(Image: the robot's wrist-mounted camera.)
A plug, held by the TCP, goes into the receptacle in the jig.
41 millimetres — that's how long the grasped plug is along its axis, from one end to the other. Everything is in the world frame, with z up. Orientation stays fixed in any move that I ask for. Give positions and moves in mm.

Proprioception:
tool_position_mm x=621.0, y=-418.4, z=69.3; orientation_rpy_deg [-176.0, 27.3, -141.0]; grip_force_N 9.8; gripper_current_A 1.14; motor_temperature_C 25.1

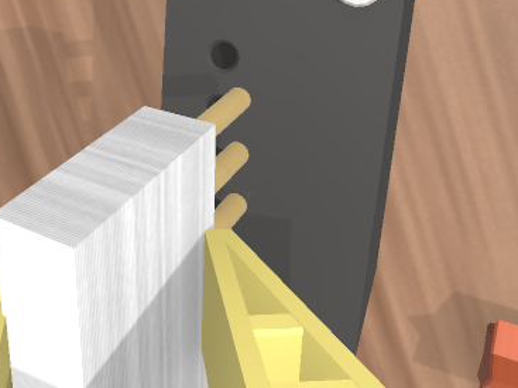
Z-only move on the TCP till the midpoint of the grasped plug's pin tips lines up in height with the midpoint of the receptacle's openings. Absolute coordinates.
x=621.0, y=-418.4, z=64.3

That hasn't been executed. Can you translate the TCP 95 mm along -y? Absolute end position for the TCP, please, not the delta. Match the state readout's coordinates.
x=621.0, y=-513.4, z=69.3
